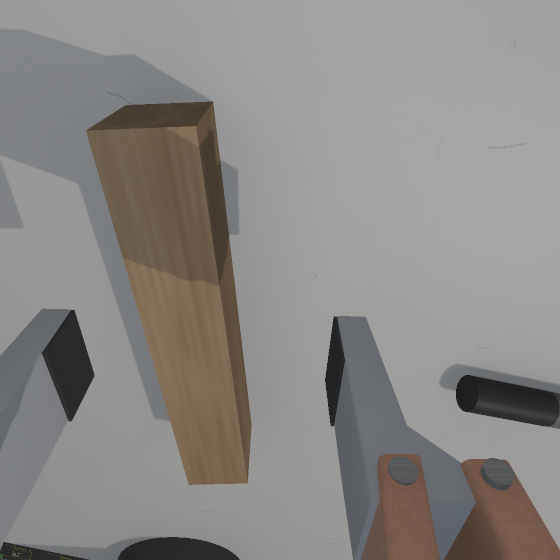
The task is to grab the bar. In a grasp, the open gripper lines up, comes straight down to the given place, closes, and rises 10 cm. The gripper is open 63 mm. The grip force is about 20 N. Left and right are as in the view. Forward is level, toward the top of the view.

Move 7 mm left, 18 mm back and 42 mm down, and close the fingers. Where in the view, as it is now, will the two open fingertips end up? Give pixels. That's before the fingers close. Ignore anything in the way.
[123, 302] and [294, 306]

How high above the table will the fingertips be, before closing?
11 mm

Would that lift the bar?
Yes
